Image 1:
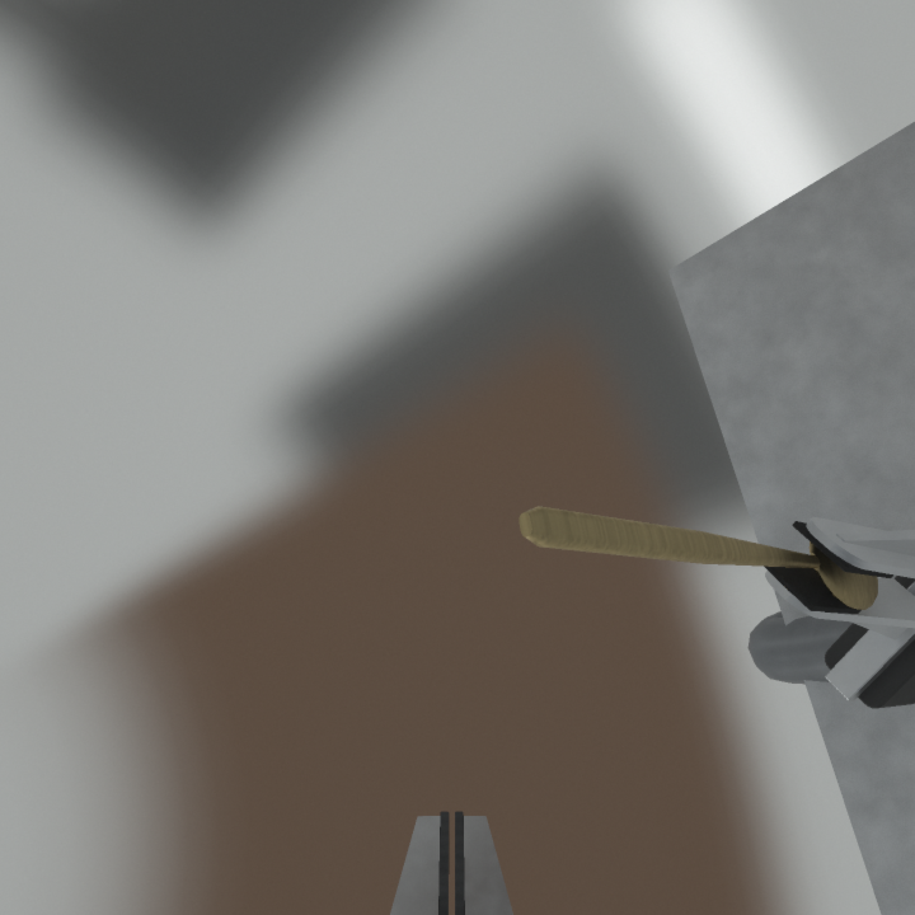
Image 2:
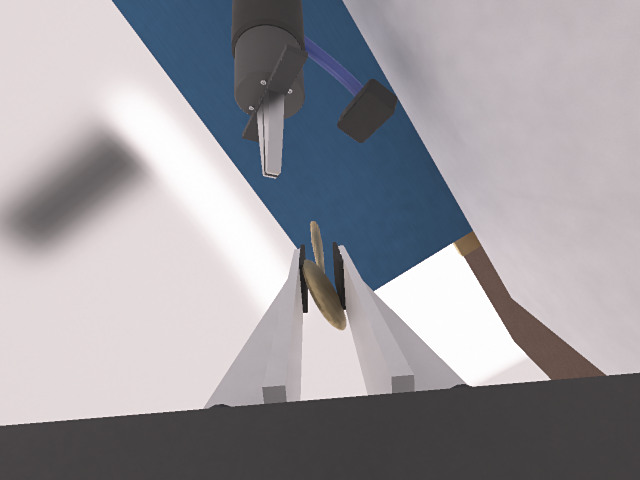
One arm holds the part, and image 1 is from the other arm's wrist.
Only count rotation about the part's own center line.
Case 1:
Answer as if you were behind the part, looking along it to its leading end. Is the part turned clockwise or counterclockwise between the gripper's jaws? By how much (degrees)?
counterclockwise, 31°
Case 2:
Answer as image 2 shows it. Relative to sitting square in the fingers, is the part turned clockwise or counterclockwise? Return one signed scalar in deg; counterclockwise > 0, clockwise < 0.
31
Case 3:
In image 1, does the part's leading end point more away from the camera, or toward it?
toward
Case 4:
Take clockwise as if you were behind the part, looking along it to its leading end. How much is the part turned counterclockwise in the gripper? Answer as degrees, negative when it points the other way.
31
